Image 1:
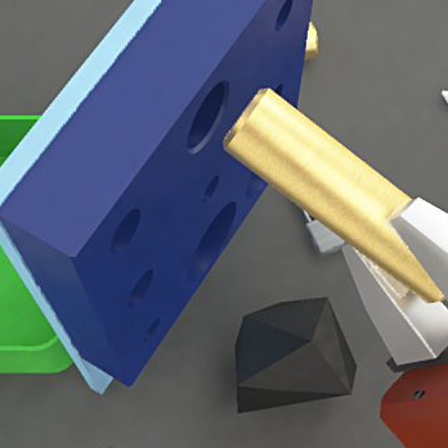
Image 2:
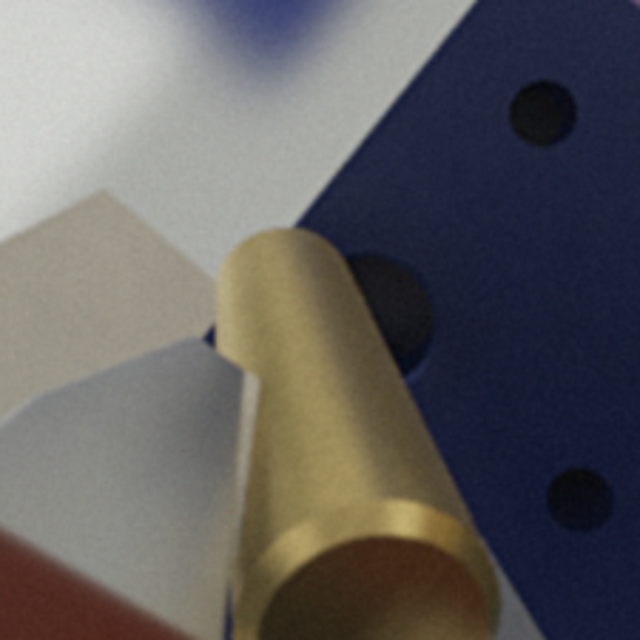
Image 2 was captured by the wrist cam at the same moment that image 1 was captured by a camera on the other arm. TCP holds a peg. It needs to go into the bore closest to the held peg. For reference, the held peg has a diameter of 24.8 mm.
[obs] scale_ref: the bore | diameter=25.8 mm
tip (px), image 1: (241, 115)
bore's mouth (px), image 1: (208, 117)
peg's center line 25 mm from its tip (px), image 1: (300, 160)
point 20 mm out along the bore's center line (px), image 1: (256, 143)
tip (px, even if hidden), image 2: (282, 289)
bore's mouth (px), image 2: (368, 324)
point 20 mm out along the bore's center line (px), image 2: (358, 342)
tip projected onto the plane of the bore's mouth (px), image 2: (295, 280)
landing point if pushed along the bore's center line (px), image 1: (203, 95)
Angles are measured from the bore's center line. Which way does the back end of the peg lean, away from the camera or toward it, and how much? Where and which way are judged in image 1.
Away from the camera, 17 degrees.
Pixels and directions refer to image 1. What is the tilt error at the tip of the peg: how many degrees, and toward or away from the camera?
17° toward the camera
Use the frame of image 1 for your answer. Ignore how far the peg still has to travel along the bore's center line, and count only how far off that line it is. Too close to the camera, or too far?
Too close.
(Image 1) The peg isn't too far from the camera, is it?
No, it isn't.
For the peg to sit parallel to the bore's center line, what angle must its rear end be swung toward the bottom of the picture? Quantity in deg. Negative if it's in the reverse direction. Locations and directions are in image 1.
-9
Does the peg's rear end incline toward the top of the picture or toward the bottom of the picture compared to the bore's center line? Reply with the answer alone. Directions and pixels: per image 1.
down
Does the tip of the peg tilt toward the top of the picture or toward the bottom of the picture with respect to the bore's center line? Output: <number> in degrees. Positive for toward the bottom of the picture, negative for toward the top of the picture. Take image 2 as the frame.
-12
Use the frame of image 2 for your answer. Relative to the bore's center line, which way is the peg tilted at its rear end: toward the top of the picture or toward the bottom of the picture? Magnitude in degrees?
12° down
